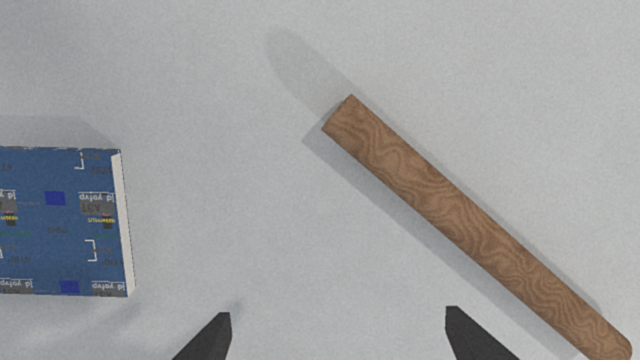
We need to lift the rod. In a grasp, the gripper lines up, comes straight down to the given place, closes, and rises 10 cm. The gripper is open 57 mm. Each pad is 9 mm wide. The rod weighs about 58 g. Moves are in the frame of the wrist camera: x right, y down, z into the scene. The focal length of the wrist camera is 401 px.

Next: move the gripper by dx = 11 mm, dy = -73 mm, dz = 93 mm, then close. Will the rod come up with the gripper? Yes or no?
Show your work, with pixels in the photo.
Open fingertips: (294, 110) and (408, 105)
Their height above the table: 14 mm
Way in: clear.
The fingers overlap it by 10 mm from their tips.
They meet a corner or a slope.
That's too steep for friction to hold.
Answer: No

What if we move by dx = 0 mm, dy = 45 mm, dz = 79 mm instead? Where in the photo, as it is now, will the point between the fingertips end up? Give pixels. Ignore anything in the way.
(329, 357)

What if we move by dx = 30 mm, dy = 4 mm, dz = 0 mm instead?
(449, 335)

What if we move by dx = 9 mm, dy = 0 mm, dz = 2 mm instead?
(371, 317)

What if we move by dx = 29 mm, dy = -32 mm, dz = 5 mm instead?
(439, 201)
